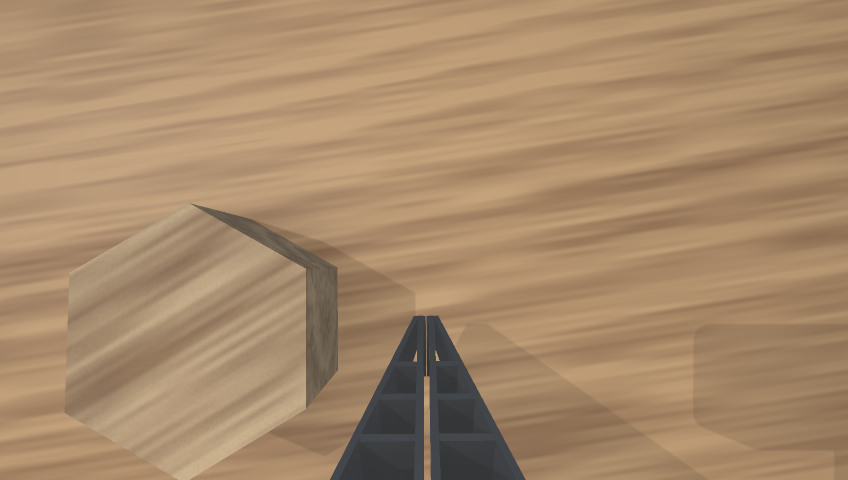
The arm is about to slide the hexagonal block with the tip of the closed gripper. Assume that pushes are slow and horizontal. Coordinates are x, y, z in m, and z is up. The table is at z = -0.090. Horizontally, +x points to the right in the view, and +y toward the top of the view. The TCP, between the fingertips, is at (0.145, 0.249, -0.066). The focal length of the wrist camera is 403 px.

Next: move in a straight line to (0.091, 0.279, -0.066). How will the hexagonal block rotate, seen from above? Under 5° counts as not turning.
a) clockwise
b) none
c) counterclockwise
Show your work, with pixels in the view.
The push goes from (426, 329) to (266, 236).
In the view, it goes mostly left.
The center of mass is at (223, 328). Projected to the push's height, it's at (219, 329).
The push's line passes above the center of mass.
Pushing left, above the center of mass, turns it counterclockwise.
Answer: c

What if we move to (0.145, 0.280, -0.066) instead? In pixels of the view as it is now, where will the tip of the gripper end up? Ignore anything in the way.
(426, 236)

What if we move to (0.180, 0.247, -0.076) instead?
(525, 329)
